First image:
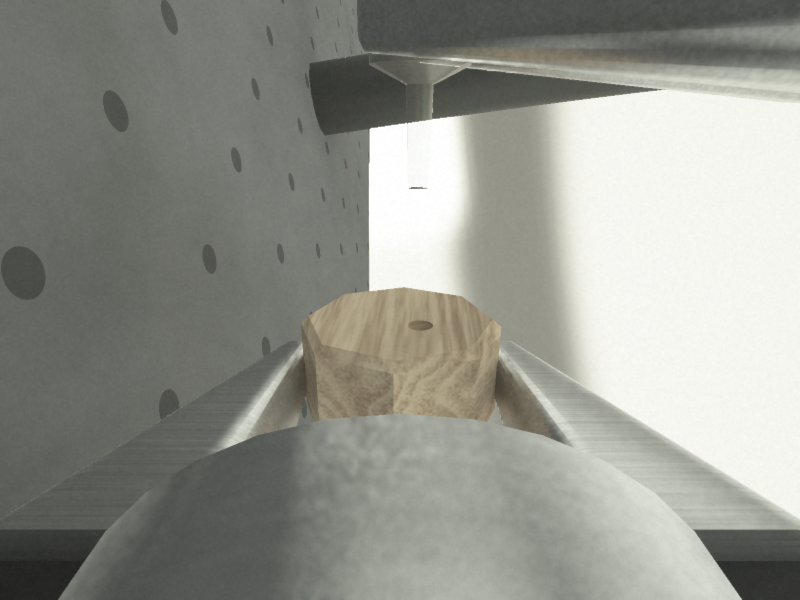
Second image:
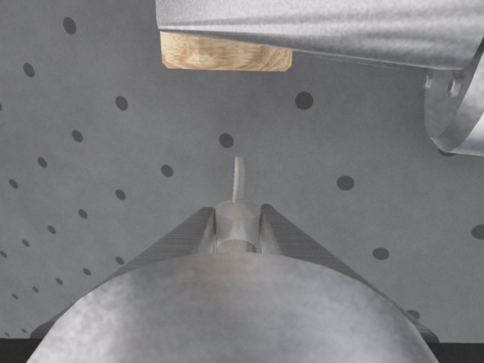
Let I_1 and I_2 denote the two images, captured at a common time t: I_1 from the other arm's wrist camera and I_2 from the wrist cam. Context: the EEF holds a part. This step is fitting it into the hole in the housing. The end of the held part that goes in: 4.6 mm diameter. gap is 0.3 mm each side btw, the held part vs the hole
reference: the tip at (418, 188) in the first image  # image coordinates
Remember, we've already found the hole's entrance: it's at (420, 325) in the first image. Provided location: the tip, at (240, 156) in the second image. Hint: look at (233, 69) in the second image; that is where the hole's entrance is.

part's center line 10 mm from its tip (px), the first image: (419, 129)
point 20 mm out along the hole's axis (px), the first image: (421, 228)
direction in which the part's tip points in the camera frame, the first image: [-0.01, 0.94, 0.34]
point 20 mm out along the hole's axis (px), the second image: (232, 133)
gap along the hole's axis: 27.8 mm
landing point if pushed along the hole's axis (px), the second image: (242, 70)
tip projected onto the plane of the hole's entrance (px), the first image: (416, 331)
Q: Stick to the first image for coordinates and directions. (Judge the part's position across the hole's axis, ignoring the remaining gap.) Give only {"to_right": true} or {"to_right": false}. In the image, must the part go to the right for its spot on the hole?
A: {"to_right": true}
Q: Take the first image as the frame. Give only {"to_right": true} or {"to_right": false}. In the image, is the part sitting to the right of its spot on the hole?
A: {"to_right": false}
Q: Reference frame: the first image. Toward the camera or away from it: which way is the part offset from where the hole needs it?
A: Toward
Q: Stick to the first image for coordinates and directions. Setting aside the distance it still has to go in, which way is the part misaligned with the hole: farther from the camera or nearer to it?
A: Nearer
